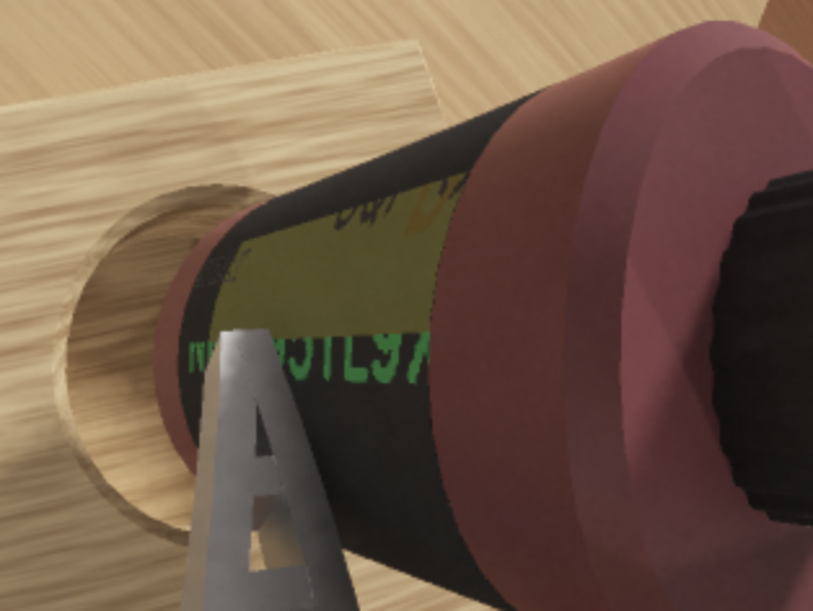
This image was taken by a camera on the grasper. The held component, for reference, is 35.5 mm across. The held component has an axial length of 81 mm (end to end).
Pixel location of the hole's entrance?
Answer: (231, 364)
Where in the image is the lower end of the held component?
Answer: (291, 358)
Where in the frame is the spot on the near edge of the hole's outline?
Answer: (74, 409)
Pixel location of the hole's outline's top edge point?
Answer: (183, 203)
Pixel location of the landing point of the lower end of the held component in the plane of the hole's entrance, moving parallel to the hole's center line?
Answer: (248, 371)
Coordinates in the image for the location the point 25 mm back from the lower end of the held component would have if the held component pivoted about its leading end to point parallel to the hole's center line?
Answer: (395, 326)
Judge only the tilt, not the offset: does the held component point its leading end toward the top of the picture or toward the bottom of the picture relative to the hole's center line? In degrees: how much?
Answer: 7 degrees up
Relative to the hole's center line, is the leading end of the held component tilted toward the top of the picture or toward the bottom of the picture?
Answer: up
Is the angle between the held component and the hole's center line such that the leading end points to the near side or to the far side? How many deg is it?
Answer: 0 degrees
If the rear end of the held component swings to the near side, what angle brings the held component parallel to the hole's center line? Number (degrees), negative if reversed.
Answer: 0
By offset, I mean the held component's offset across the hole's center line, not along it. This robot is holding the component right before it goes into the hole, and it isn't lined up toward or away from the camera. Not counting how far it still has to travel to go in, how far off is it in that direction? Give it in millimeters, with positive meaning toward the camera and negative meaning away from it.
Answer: -2 mm
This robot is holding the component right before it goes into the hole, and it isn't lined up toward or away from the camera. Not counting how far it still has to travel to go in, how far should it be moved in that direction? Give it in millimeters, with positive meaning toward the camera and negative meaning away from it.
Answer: +2 mm
